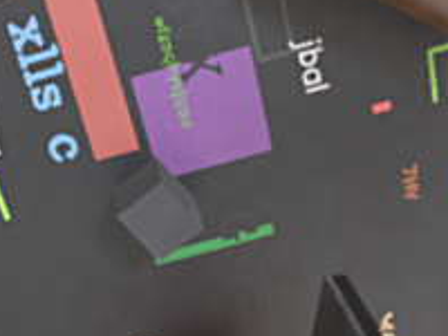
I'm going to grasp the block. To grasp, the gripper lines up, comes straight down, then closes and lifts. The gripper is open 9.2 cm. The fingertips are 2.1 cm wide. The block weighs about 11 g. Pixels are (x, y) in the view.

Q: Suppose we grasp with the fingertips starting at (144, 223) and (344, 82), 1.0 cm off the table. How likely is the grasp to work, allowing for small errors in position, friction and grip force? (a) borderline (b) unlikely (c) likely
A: a
